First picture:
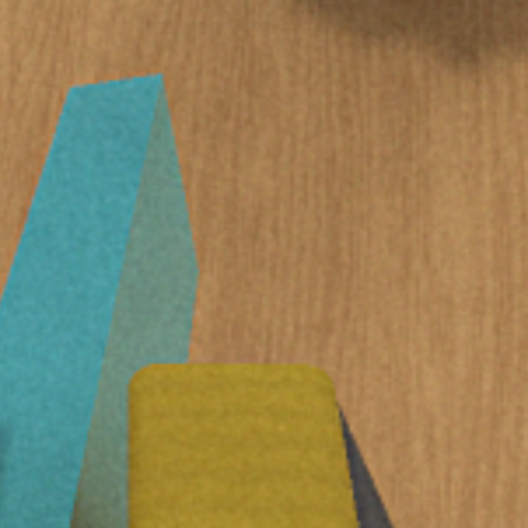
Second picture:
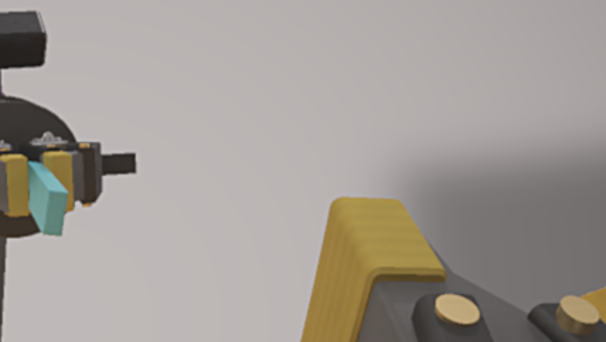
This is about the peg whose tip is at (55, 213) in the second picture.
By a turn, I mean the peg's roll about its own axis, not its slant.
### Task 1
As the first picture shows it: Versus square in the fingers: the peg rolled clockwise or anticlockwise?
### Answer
Anticlockwise

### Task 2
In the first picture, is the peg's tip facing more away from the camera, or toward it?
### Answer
Away

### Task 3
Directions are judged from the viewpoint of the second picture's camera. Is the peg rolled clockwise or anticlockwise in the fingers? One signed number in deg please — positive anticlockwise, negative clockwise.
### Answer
-10

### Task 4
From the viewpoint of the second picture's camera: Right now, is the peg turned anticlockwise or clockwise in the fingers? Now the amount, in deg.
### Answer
Clockwise, 10°

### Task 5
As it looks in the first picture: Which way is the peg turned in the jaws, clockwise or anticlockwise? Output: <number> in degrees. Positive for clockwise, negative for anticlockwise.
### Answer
-10
